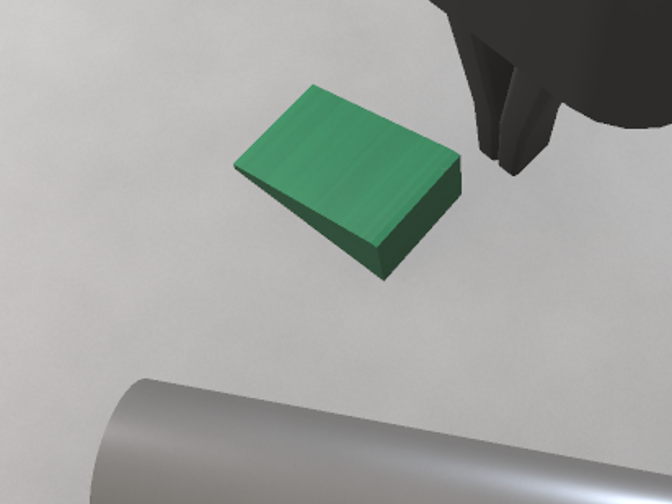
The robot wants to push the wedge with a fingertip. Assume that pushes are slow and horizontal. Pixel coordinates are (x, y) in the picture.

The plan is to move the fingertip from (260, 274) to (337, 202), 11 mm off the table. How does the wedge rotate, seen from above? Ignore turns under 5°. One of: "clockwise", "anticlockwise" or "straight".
straight
